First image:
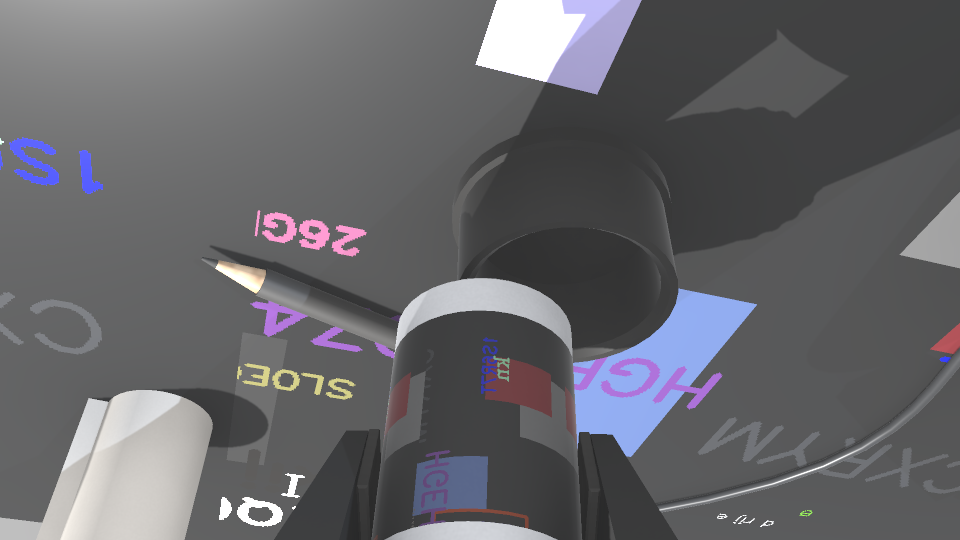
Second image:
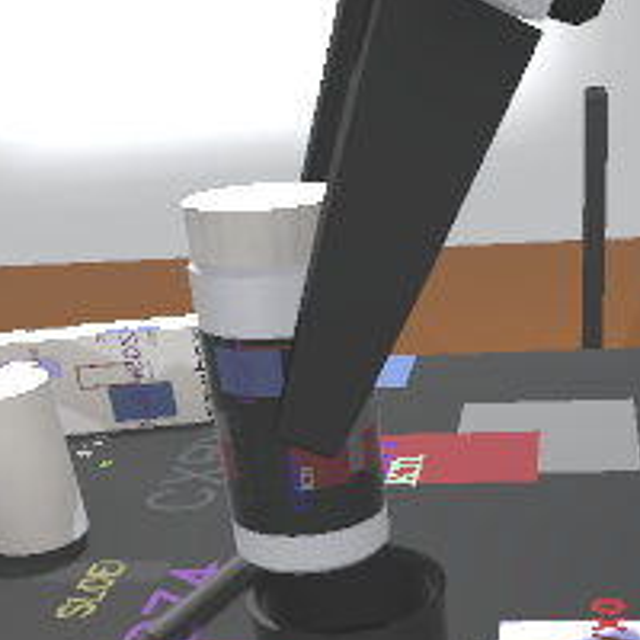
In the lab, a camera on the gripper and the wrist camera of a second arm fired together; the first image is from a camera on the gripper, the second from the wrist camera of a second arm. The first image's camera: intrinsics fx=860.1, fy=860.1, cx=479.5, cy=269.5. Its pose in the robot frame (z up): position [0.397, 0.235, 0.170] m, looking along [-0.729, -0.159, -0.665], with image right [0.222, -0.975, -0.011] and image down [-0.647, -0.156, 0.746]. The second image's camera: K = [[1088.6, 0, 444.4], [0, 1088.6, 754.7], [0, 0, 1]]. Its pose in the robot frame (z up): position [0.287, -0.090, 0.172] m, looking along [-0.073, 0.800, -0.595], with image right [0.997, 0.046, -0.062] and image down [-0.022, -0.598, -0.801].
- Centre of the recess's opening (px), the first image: [566, 299]
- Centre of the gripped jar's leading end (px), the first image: [484, 330]
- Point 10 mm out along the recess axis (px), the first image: [568, 330]
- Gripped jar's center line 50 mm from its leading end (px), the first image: [477, 513]
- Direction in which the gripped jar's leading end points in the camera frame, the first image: [0.03, -0.74, 0.67]
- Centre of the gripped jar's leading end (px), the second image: [314, 543]
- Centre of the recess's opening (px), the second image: [346, 587]
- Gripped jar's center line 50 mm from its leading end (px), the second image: [290, 366]
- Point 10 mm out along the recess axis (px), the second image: [342, 554]
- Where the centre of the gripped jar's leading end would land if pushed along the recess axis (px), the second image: [316, 558]
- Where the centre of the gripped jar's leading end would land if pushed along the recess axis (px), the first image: [484, 315]
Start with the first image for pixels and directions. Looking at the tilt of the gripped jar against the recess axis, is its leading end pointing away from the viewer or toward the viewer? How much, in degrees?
Away, 1°
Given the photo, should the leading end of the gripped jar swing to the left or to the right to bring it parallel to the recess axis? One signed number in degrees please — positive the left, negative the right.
+1
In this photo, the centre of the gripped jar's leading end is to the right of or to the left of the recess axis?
Left
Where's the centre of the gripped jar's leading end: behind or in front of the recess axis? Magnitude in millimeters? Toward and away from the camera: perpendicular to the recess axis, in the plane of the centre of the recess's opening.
Behind, 5.6 mm
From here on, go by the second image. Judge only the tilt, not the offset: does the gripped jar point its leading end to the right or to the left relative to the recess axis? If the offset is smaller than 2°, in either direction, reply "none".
none
